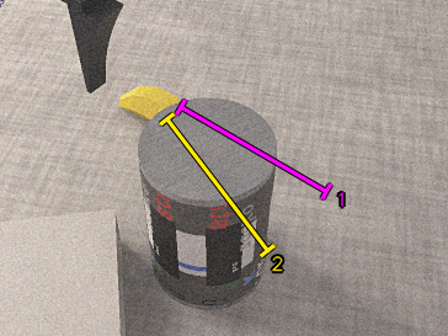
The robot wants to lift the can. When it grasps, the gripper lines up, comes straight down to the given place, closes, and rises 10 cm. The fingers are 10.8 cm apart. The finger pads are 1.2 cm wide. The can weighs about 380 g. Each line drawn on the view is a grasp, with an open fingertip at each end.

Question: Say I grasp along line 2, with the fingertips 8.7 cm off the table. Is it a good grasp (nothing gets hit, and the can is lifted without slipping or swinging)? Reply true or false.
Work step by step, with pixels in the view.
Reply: Open fingertips: (167, 119) and (267, 250)
Way in: clear.
The fingers overlap it by 2.3 cm from their tips.
Width at the pads: 7.4 cm
Once gripped, the pads press on it head-on.
Weight: about 380 g
Center of mass: (207, 207), 0.1 cm horizontally from the middle of where it's gripped
The pads can hold that.
Answer: true
